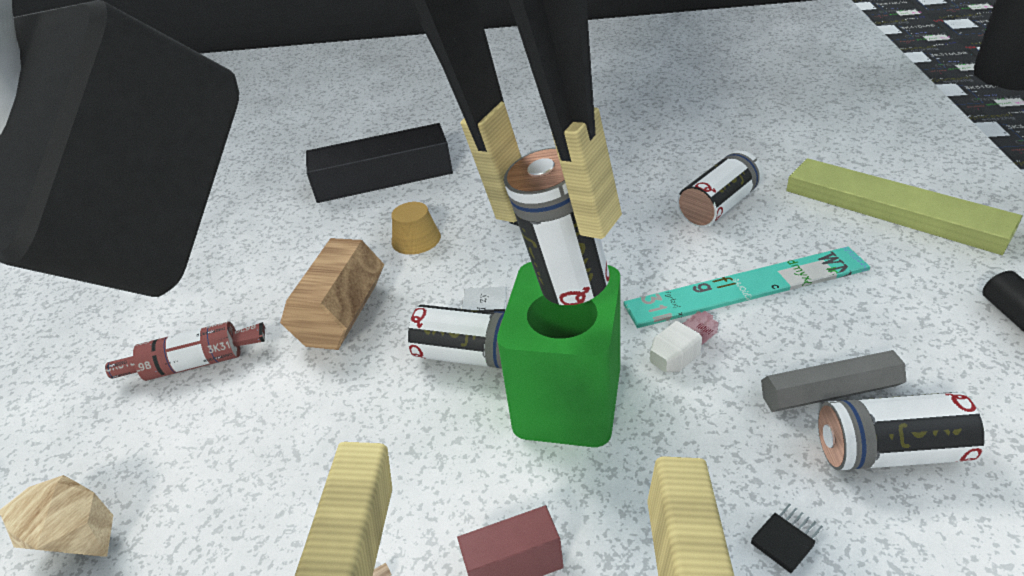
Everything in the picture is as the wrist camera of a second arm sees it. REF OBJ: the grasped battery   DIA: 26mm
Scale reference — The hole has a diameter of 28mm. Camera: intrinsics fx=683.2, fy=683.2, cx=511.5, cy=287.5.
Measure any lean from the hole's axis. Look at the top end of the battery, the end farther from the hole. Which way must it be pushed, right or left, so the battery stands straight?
Right
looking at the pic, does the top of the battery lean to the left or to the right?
left
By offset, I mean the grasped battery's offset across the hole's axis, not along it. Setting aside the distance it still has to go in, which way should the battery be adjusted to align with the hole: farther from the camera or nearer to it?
Farther
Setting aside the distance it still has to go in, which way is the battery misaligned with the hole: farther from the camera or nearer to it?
Nearer
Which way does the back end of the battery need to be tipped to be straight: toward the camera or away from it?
The back end needs to be tipped away from the camera.
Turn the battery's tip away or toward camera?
toward
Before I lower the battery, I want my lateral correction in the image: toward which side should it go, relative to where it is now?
The left.
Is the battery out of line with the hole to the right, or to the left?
right
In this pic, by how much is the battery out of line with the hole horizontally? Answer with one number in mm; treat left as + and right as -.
-6 mm
